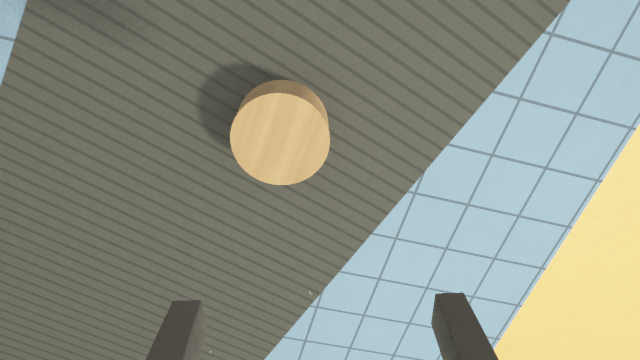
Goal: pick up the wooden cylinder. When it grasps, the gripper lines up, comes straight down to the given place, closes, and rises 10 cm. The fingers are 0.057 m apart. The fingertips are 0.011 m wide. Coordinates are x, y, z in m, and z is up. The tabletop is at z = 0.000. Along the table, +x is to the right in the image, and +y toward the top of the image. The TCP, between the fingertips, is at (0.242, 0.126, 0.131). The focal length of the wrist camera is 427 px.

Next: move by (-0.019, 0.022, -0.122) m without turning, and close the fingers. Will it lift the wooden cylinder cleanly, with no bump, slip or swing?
No
